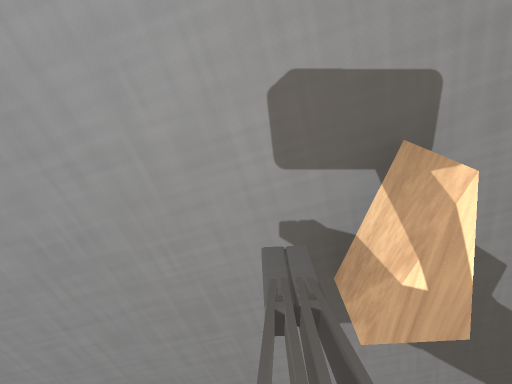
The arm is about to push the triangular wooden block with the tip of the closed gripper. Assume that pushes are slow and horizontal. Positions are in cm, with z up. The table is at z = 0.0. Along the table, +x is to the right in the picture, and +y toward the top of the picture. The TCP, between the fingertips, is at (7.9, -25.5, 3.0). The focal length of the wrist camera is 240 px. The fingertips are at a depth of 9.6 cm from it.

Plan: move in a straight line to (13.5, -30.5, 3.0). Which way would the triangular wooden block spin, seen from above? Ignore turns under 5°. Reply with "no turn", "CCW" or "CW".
CCW

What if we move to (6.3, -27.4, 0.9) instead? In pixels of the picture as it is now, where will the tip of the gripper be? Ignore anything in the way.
(248, 258)

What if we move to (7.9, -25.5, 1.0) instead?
(279, 228)

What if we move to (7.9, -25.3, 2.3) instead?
(282, 242)

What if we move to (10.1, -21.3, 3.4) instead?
(364, 159)

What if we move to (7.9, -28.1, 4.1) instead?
(284, 326)

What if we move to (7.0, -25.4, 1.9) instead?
(262, 240)

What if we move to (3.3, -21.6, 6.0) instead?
(96, 213)

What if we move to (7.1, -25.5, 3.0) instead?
(266, 255)
